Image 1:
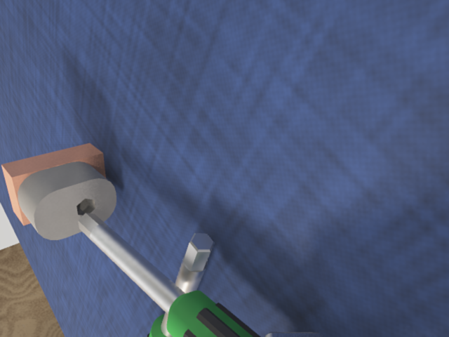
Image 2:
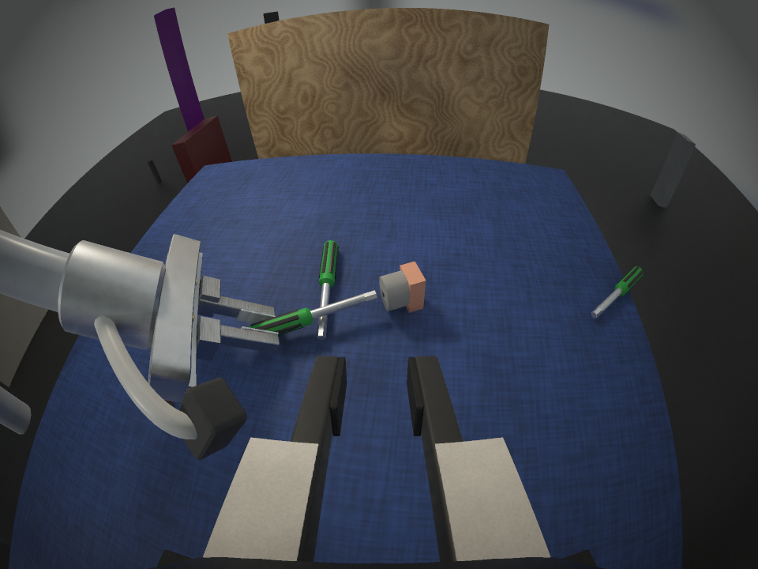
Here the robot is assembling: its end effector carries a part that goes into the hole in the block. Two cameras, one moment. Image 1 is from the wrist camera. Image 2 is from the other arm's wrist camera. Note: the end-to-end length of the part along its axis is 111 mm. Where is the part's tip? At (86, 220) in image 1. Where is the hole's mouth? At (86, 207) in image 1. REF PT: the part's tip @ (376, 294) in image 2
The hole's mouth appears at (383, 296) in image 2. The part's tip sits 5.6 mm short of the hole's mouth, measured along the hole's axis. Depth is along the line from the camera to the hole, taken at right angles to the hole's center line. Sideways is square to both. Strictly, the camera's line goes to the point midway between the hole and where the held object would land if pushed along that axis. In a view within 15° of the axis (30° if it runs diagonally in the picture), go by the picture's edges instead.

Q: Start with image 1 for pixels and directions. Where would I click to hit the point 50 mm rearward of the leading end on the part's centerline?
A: (169, 296)
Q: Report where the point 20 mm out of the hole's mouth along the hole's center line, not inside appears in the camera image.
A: (110, 232)
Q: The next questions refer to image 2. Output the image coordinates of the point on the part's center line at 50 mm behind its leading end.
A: (317, 313)
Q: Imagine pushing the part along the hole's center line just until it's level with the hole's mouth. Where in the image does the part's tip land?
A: (382, 292)
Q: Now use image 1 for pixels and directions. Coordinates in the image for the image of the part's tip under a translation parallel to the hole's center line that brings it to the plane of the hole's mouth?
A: (79, 213)
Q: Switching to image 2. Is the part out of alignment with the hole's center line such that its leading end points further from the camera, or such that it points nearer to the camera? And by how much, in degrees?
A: Nearer, 3 deg
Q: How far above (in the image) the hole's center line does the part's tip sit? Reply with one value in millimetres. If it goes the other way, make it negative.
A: 3
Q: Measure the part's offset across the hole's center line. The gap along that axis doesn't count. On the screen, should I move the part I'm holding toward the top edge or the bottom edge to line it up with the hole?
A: bottom
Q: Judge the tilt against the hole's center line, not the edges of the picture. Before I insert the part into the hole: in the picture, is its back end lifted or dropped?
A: Dropped
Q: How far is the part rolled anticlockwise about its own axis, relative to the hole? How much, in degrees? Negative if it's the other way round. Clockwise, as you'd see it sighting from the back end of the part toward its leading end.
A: 0
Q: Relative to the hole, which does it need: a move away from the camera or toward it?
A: away
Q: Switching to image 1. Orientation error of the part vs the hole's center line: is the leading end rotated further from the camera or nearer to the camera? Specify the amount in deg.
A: Nearer, 2 deg
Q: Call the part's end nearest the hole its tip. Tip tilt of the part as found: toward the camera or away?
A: As found, the tip is tilted 2° toward the camera.
